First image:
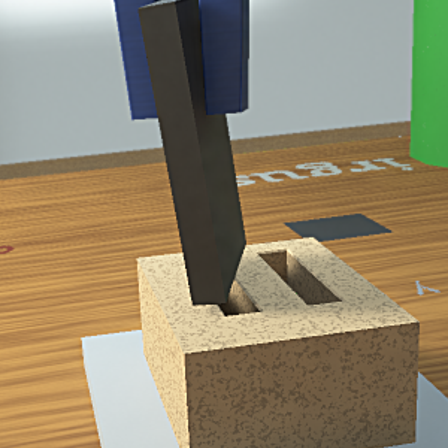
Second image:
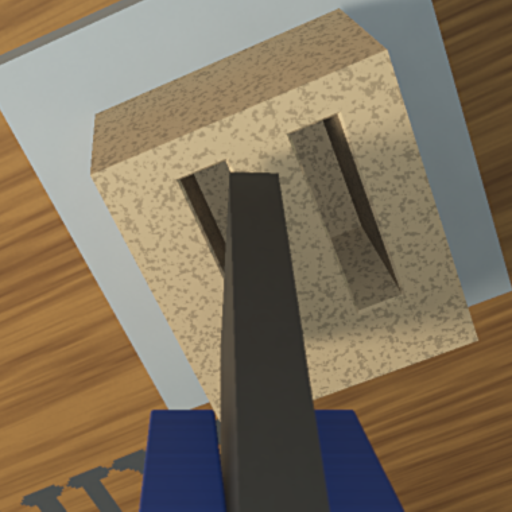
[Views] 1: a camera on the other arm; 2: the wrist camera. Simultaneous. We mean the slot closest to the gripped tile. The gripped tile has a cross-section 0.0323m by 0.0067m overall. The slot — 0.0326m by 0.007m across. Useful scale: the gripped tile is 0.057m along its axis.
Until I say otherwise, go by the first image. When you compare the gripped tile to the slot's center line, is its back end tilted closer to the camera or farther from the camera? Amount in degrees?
closer, 1 degree
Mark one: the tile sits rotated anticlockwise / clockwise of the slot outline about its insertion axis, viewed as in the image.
clockwise
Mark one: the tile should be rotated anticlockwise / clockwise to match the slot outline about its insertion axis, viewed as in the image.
anticlockwise
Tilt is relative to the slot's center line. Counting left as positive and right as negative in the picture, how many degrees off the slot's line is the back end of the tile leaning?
7°
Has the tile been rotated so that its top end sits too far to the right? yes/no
no
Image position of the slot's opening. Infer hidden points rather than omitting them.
(221, 283)
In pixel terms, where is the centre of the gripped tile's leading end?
(221, 272)
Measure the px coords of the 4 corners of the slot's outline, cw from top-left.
(188, 260), (218, 257), (261, 310), (225, 315)
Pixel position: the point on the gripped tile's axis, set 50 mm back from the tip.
(181, 35)
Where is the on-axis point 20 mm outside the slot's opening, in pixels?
(217, 192)
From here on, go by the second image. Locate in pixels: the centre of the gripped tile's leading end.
(247, 269)
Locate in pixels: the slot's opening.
(243, 261)
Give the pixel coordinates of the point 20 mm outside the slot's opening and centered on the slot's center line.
(266, 342)
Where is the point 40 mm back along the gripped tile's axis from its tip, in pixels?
(259, 488)
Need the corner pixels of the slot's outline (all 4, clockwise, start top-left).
(180, 180), (226, 161), (301, 333), (259, 349)
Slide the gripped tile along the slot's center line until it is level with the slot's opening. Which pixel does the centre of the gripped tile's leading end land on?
(244, 260)
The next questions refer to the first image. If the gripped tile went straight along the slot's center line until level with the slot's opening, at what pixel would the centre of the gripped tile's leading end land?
(222, 283)
